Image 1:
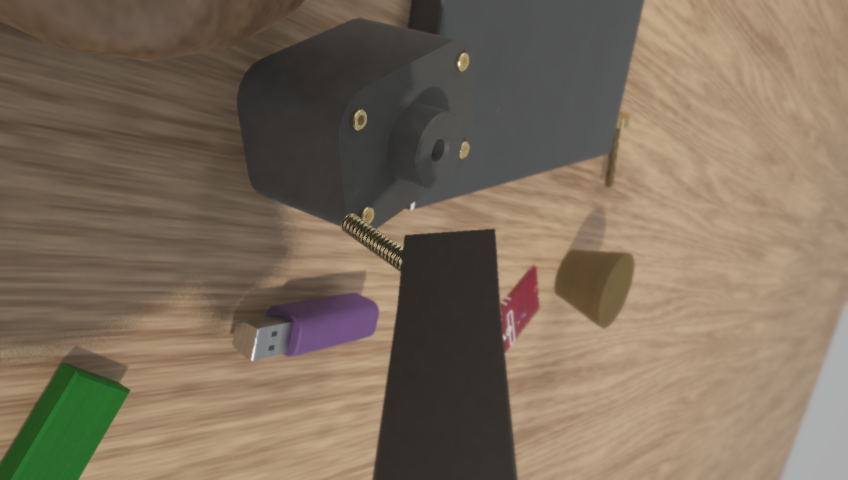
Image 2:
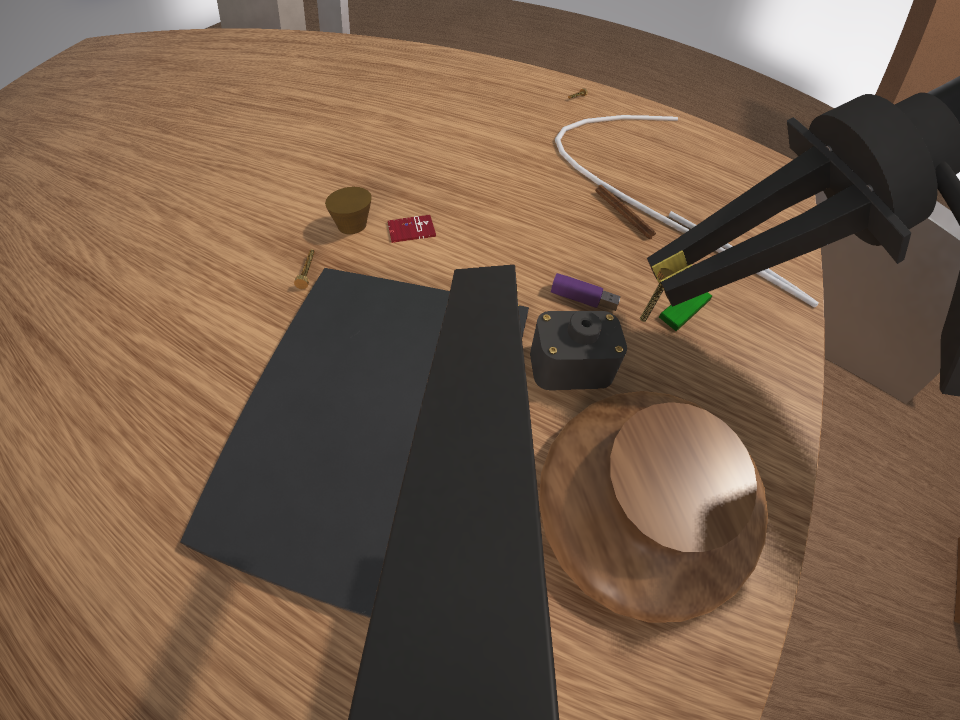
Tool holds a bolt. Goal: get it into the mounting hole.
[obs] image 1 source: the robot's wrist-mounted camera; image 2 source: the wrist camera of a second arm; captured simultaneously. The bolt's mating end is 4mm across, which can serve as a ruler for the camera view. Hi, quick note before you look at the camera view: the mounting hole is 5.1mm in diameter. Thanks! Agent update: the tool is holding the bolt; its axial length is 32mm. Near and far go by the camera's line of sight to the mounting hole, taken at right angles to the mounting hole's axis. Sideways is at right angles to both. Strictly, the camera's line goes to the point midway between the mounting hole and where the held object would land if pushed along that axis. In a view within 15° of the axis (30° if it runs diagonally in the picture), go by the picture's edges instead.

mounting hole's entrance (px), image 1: (440, 151)
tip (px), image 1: (348, 222)
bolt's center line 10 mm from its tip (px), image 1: (383, 247)
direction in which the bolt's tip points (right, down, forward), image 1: [-0.69, -0.46, 0.56]
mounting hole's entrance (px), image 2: (586, 322)
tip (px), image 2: (642, 319)
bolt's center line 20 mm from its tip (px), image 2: (658, 291)
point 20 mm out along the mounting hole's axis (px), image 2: (595, 296)
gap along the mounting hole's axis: 1 mm
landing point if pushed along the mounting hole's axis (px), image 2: (641, 321)
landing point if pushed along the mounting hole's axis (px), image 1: (342, 219)
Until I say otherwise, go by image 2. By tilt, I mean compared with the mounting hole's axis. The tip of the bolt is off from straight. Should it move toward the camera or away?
away
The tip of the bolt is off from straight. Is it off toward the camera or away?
toward
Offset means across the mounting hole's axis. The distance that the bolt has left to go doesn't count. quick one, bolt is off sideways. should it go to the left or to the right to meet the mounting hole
to the left
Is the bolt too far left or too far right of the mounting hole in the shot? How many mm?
Right, 27 mm
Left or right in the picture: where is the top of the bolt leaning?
Right
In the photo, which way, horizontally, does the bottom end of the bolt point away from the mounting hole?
Left
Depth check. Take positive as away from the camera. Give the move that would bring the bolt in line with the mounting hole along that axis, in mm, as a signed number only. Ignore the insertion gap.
-16
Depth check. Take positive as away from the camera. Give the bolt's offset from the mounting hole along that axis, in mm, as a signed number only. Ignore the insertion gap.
+16
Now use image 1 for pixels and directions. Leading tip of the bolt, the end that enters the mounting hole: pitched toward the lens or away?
Away
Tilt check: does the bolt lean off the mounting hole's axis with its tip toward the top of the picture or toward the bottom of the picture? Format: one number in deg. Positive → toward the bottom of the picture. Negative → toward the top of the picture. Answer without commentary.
-10.5
